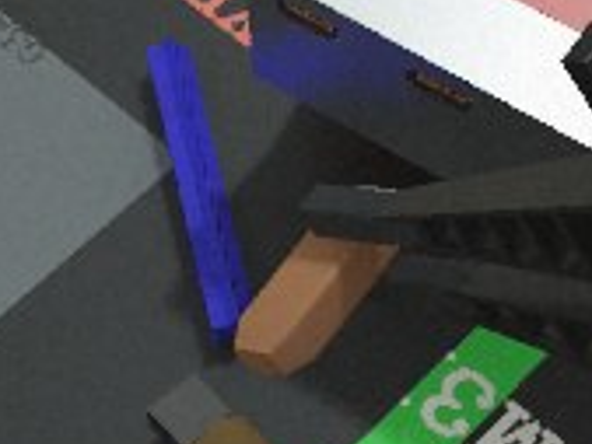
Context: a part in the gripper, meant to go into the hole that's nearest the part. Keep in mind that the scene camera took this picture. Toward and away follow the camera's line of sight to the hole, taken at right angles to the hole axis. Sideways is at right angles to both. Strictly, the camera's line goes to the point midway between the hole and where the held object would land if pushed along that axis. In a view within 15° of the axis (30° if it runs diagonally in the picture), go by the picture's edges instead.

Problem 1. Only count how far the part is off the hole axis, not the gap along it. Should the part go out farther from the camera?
Yes
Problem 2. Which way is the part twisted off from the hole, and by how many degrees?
Counterclockwise, 35.4°
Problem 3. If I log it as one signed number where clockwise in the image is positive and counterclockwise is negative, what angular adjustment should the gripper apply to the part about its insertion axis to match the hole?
35.4°
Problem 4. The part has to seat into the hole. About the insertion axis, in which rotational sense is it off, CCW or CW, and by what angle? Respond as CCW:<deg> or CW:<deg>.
CCW:35.4
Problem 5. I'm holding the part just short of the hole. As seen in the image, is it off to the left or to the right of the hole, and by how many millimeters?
To the right, 4.9 mm
